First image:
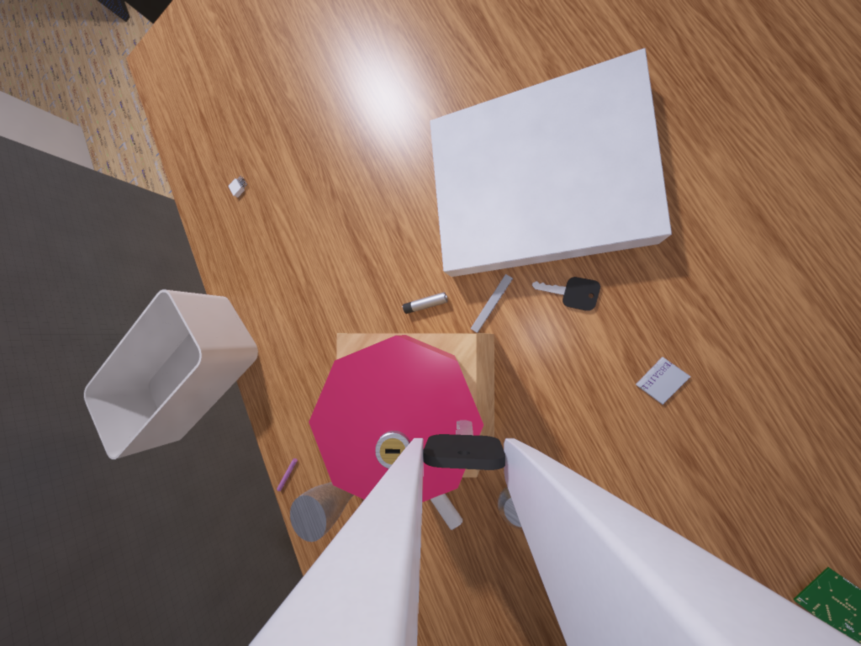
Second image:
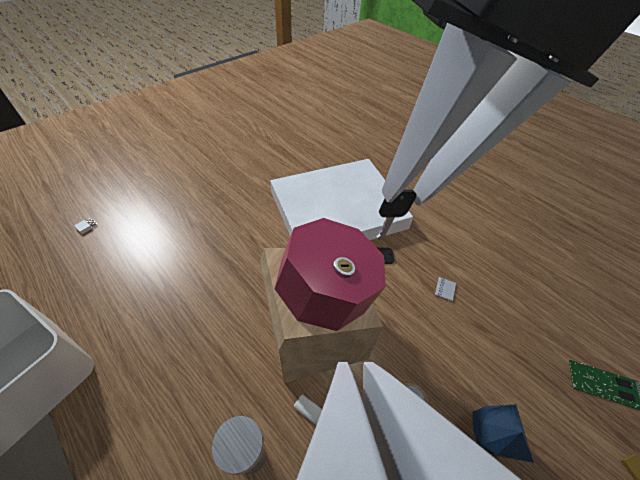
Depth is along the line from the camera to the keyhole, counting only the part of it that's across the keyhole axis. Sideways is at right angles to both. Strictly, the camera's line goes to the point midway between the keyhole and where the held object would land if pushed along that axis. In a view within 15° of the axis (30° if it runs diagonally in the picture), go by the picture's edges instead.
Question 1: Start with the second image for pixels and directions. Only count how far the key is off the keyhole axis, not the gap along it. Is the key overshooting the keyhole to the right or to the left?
right

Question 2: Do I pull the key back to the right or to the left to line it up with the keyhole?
left

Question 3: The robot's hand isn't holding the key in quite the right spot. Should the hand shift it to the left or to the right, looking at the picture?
It should shift it to the left.

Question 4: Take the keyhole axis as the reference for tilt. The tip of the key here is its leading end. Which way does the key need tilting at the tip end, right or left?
Left

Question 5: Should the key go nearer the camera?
Yes

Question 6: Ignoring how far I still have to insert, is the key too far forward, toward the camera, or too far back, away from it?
It's too far back.
